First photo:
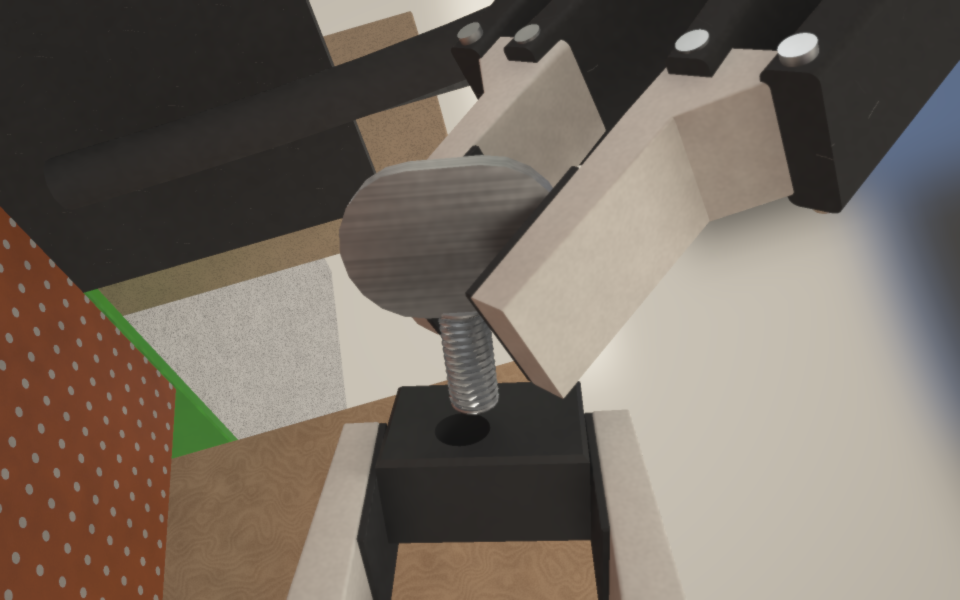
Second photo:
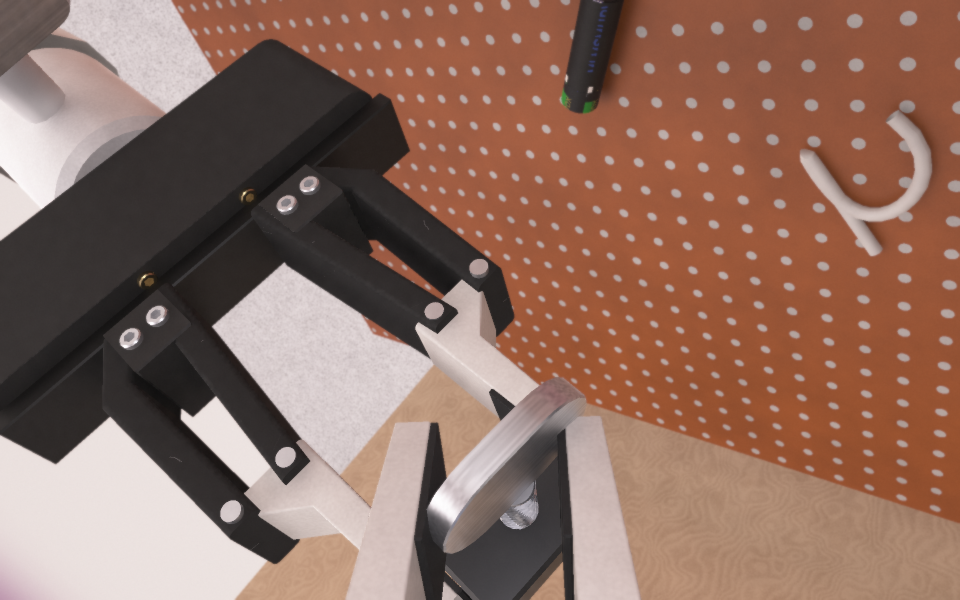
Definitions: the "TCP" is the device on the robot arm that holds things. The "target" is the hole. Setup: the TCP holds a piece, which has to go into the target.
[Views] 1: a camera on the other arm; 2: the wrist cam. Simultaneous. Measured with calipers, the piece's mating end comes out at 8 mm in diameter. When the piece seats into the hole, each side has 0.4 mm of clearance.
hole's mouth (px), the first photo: (462, 429)
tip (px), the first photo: (474, 401)
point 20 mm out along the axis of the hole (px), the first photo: (450, 317)
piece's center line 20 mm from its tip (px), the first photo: (460, 290)
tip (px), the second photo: (517, 508)
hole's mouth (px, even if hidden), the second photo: (513, 492)
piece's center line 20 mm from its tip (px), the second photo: (511, 479)
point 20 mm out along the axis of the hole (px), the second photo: (506, 465)
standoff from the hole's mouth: 3.0 mm
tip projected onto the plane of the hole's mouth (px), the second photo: (518, 512)
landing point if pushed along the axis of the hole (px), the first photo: (476, 416)
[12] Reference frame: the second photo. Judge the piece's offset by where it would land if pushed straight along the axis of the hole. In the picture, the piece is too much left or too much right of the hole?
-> Too much right
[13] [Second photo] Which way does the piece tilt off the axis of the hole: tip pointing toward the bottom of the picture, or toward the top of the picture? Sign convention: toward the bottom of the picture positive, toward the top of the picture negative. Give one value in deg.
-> 2
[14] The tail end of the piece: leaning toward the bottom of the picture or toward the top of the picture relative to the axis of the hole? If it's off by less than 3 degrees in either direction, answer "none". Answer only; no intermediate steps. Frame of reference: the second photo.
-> none
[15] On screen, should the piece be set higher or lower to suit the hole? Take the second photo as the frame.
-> higher
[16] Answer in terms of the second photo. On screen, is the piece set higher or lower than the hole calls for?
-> lower
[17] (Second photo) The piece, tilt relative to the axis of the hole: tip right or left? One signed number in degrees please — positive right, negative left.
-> 0
